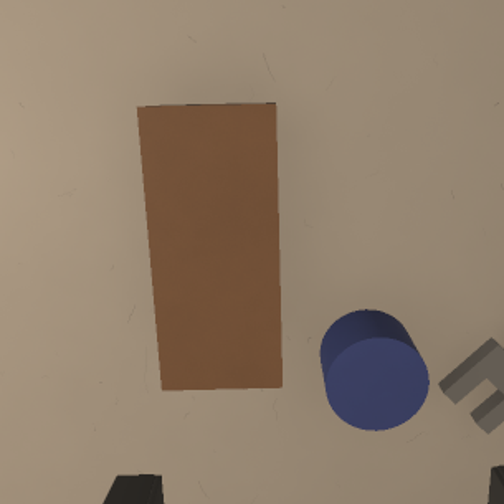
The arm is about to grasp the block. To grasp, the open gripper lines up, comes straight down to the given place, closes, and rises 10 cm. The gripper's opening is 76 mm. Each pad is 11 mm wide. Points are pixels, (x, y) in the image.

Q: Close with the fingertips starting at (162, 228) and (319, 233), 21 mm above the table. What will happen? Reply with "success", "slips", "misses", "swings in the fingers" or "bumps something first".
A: success
